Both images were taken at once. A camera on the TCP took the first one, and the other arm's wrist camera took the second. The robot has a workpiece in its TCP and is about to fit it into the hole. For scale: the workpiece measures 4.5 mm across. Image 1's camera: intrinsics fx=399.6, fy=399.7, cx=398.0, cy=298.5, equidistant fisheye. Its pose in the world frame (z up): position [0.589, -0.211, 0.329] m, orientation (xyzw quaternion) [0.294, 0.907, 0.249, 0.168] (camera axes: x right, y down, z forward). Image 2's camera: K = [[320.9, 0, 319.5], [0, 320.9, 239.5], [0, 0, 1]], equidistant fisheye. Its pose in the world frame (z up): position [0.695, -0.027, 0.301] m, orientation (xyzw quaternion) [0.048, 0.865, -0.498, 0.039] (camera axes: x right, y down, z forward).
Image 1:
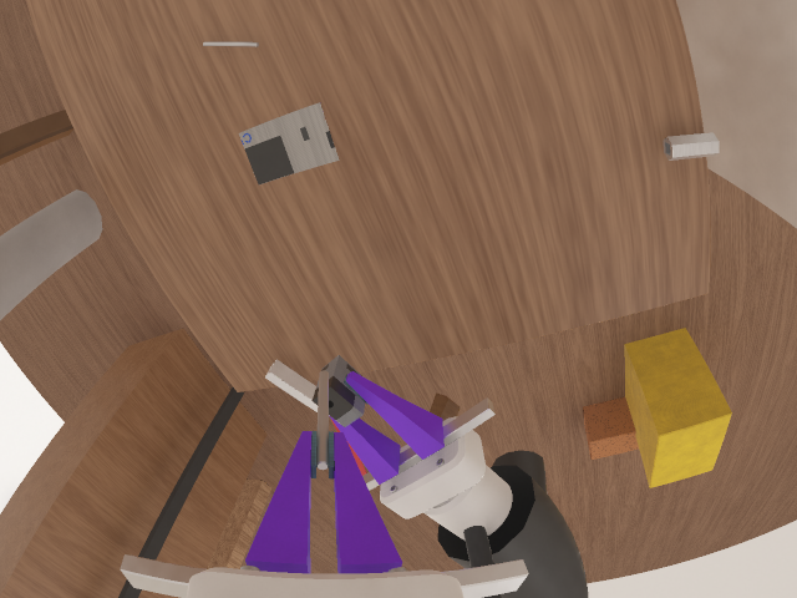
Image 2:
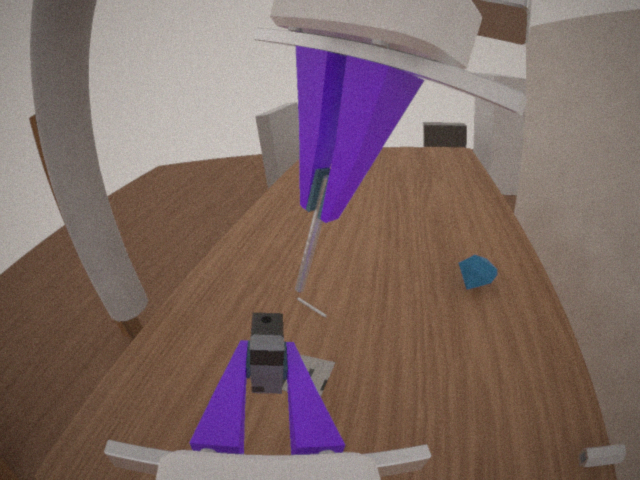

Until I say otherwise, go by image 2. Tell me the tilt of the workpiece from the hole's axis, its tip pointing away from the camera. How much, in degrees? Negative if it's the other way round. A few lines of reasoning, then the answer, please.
If it were straight, the workpiece would be seen about 54° from end-on
It's seen about 49° from end-on
Its back end leans 54 - 49 = 5° towards the camera, so its tip points away from the camera
Final answer: 5

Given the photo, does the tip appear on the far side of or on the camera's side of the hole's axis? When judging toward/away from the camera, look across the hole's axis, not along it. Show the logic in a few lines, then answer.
Image 2: tip at (299, 289), hole at (266, 319)
Image 1: tip at (324, 373), hole at (329, 404)
Let g be the gap along the axis, d the offset away from image 2's camera, and s the offset to the right in image 2
s ≈ 14.1 mm
In image 2 it looks 14.5 mm out along the axis: 0.75 g + 0.66 d - 0.04 s = 14.5
In image 1 it looks -12.9 mm out along the axis: 0.64 g - 0.45 d - 0.63 s = -12.9
Solving: g = 5.4 mm, d = 16.7 mm
Final answer: far side

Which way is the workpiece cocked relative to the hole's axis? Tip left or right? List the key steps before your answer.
Tip at (299, 289)
30 mm back along its center line: (313, 237)
If it were straight, that would be at (305, 232)
The difference has a component of 8.2 px right
At about 2.36 px/mm, that's 8.2 / 2.36 = 3.5 mm
Its back end leans asin(3.5 / 30) = 7° that way, so its tip points left
Final answer: left

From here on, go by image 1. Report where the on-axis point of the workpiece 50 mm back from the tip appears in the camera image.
(322, 451)

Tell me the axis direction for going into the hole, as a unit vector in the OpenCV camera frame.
[0.01, -0.40, 0.92]

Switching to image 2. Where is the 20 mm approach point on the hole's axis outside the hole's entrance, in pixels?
(267, 282)

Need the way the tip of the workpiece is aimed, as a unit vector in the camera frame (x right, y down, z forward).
[-0.23, 0.82, 0.52]

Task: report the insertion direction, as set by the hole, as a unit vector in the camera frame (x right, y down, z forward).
[-0.11, 0.89, 0.45]

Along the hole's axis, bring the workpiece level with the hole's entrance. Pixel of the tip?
(298, 298)

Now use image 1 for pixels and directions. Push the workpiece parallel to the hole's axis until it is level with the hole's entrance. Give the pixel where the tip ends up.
(326, 367)

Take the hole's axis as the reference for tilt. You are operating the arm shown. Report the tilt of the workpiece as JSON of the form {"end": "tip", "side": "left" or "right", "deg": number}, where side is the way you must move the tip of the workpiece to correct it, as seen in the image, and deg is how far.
{"end": "tip", "side": "right", "deg": 8}
